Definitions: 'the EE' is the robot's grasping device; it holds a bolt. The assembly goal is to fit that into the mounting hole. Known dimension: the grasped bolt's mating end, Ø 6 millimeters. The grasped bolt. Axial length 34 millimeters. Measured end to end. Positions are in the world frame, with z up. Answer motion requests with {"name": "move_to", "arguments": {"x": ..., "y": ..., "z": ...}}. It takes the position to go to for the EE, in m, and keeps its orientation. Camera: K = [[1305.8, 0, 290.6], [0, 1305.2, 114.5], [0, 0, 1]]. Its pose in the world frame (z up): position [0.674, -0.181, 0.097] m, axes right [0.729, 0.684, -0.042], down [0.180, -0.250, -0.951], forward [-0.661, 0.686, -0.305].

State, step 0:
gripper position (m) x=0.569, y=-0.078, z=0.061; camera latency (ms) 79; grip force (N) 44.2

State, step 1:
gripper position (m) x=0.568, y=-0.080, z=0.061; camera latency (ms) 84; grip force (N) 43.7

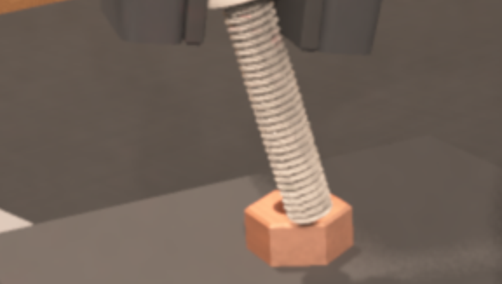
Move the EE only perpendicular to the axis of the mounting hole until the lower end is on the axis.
{"name": "move_to", "arguments": {"x": 0.562, "y": -0.076, "z": 0.061}}
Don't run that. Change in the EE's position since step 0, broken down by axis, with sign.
x=-0.001, y=-0.002, z=0.000
